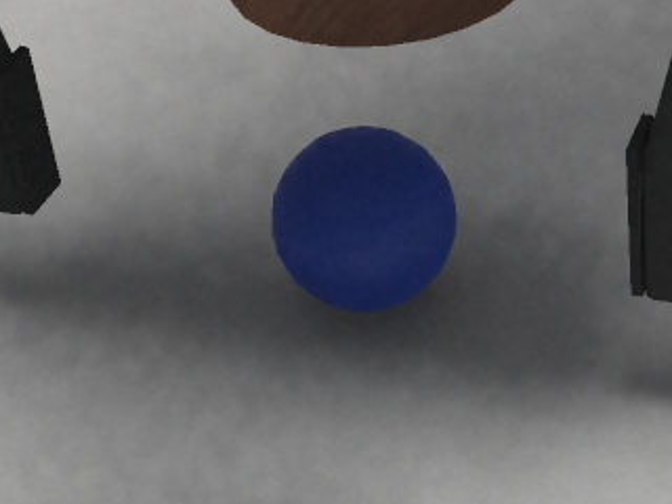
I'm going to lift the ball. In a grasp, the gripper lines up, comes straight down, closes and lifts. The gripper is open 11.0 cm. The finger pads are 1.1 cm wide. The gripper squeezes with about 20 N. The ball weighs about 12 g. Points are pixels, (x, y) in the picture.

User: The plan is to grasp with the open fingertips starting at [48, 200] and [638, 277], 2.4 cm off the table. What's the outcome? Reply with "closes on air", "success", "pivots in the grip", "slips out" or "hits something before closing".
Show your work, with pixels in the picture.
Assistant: Way in: clear.
The fingers overlap it by 0.6 cm from their tips.
They meet a corner or a slope.
That's too steep for friction to hold.
Answer: slips out
